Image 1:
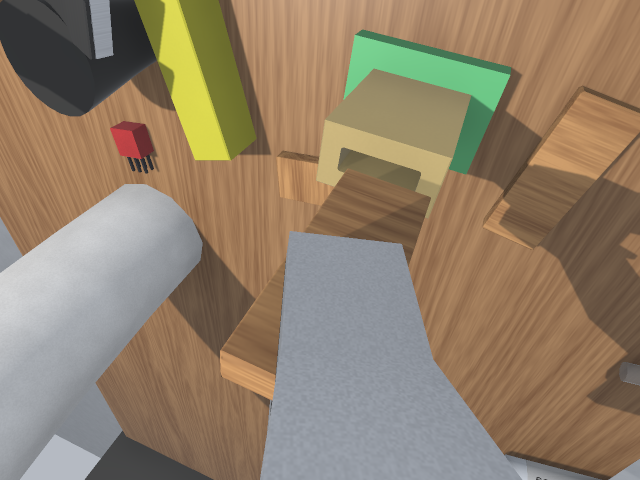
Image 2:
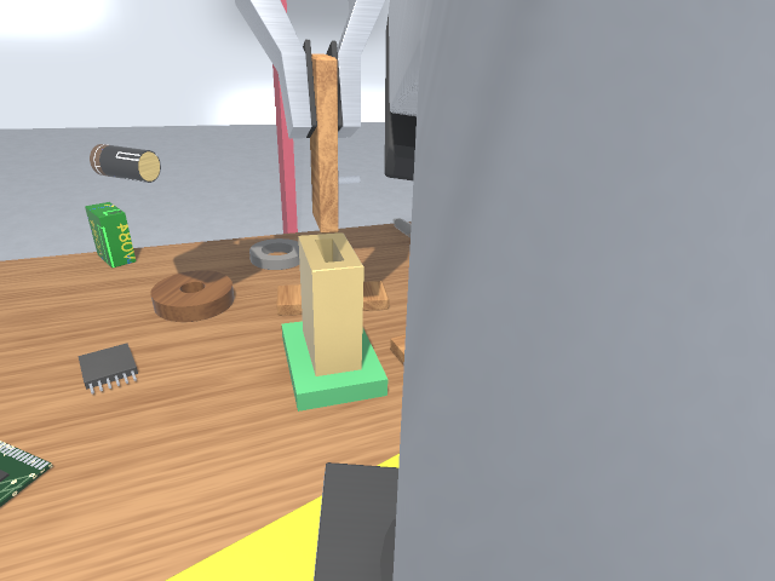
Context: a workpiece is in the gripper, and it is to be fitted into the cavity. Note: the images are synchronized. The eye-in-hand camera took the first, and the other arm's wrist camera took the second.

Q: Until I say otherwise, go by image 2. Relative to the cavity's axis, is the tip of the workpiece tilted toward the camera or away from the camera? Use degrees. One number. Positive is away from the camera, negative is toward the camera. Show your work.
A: If it were straight, the workpiece would be seen about 69° from end-on
It's seen about 69° from end-on
Its rear end leans 69 - 69 = 0°
Final answer: 0
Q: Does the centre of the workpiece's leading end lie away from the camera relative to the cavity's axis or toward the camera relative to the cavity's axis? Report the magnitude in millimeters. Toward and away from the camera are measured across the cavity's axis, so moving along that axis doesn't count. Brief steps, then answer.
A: Image 2: tip at (325, 223), cavity at (329, 249)
Image 1: tip at (385, 192), cavity at (377, 171)
Let g be the gap along the axis, d the offset away from image 2's camera, and s the offset to the right in image 2
s ≈ -1.6 mm
In image 2 it looks 11.6 mm out along the axis: 0.92 g + 0.4 d = 11.6
In image 1 it looks 4.9 mm across the axis (right is positive): 1.0 d + 0.04 s = 4.9
Solving: g = 10.5 mm, d = 5.0 mm
Final answer: 5.0 mm away
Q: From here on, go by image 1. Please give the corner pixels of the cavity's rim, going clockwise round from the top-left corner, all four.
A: (341, 146), (422, 172), (413, 195), (337, 170)
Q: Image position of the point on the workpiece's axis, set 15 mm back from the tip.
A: (371, 221)
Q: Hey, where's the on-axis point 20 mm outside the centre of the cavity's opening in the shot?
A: (358, 205)
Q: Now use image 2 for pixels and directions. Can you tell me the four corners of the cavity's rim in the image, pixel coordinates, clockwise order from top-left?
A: (314, 239), (332, 238), (344, 260), (325, 262)
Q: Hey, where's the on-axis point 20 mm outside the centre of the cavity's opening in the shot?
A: (328, 206)
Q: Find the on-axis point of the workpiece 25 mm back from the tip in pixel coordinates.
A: (323, 167)
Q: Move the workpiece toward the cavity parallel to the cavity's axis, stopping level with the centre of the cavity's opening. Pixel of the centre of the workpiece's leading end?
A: (325, 245)
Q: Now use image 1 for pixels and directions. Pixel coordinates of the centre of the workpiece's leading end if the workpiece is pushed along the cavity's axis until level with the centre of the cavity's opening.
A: (394, 174)
